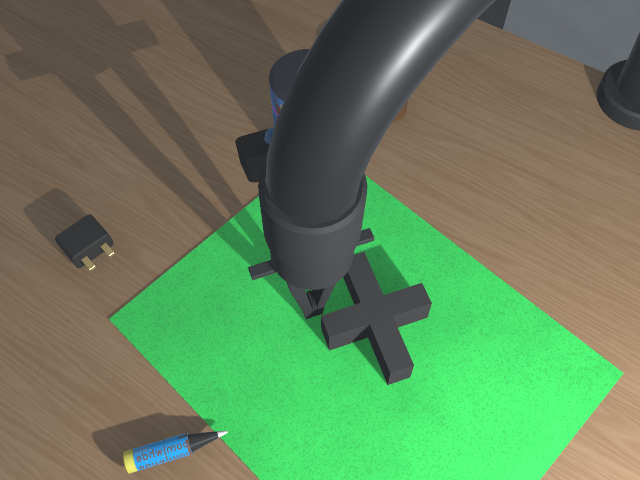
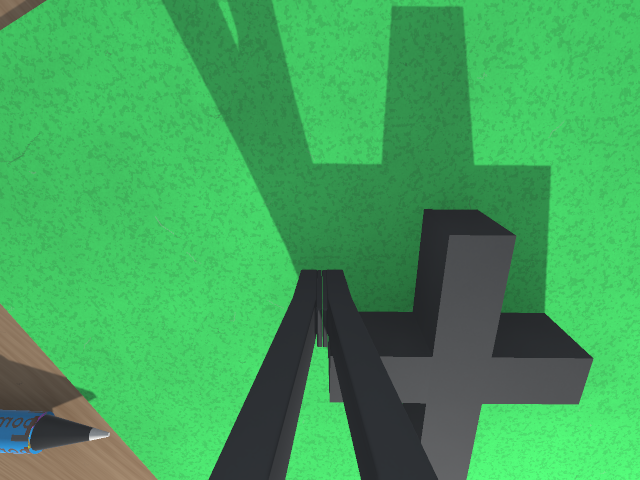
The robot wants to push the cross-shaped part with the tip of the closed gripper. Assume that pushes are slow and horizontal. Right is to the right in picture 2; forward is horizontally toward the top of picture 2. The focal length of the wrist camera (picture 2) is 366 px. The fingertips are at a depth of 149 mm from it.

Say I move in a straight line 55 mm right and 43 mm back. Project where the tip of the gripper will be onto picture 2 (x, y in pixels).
(444, 373)

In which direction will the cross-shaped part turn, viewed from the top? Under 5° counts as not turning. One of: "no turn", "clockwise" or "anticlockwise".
anticlockwise

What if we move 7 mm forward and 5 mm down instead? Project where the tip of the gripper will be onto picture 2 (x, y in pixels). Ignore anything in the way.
(322, 266)

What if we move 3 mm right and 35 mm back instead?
(329, 358)
